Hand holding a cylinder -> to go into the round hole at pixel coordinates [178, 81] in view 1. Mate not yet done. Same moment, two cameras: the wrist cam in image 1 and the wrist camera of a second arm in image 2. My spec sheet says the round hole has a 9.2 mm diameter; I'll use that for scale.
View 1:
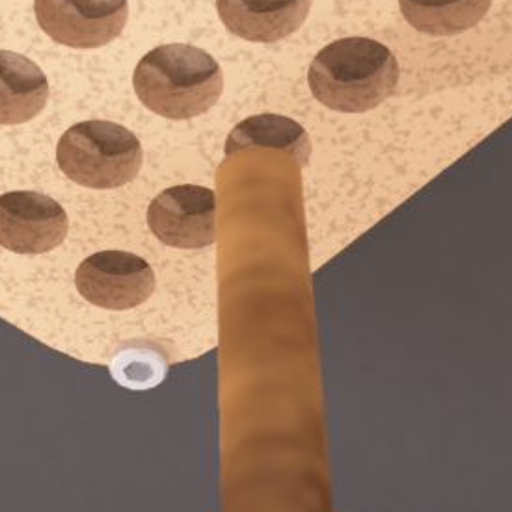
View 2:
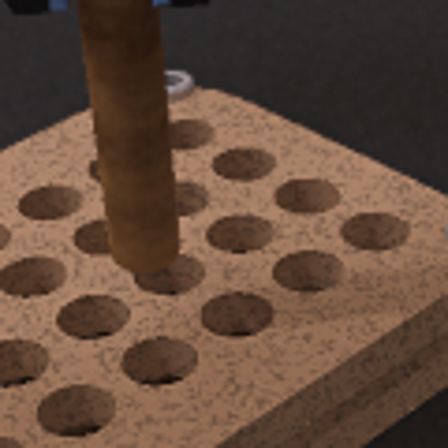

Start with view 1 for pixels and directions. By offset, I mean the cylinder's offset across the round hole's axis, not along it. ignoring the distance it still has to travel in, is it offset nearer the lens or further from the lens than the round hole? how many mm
further from the lens, 3 mm
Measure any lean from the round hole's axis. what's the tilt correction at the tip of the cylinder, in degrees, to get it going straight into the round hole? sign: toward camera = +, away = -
-10°
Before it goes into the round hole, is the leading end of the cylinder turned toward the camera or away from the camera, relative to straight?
toward
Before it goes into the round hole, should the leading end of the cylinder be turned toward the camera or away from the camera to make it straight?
away
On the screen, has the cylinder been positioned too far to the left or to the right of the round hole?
It has been positioned too far to the right.
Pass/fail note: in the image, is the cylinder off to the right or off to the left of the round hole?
Off to the right
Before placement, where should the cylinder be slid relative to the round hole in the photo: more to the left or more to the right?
It should be slid more to the left.
